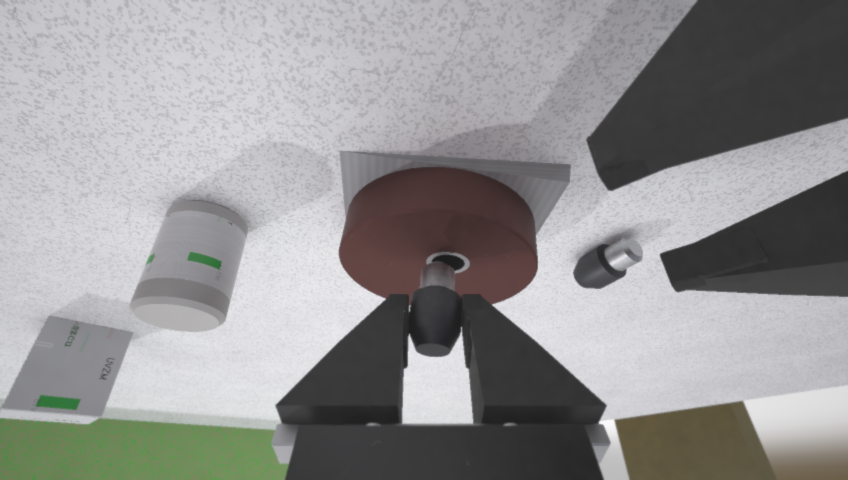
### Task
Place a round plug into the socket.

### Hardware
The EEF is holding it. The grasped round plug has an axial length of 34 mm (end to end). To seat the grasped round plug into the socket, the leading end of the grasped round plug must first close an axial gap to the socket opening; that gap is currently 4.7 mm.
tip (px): (438, 268)
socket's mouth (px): (448, 263)
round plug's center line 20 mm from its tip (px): (435, 313)
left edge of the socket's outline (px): (431, 262)
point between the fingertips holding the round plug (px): (434, 304)
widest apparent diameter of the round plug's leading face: 24 px
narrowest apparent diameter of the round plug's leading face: 13 px
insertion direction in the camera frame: [0.09, -0.83, 0.54]
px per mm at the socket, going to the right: 2.4
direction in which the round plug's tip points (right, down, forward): [0.08, -0.80, 0.60]
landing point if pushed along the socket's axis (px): (439, 258)
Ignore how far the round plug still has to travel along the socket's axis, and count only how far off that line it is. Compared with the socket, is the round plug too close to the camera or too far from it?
Too close
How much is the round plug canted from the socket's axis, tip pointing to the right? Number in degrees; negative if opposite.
-0.2
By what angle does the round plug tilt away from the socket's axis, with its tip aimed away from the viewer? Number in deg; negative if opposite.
3.7
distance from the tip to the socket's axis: 5 mm
